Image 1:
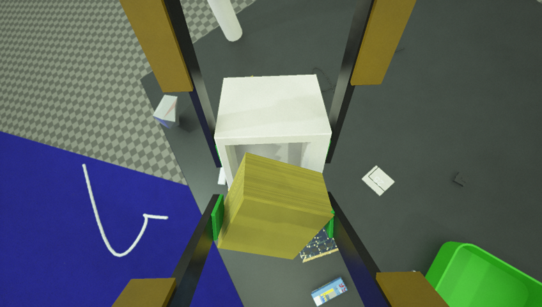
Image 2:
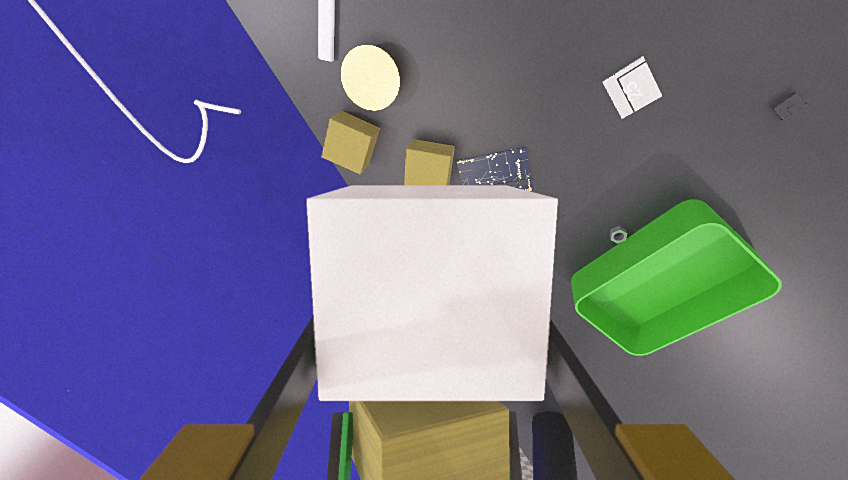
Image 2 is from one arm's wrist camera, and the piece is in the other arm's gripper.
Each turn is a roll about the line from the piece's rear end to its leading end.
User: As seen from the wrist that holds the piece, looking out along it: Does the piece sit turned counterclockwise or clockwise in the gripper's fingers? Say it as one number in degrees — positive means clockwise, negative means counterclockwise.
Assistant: 22.3
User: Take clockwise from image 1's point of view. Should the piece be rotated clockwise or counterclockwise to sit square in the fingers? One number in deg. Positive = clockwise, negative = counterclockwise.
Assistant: -22.3
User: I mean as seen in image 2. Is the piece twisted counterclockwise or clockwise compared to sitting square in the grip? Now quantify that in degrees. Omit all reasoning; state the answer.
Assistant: 22.3° counterclockwise
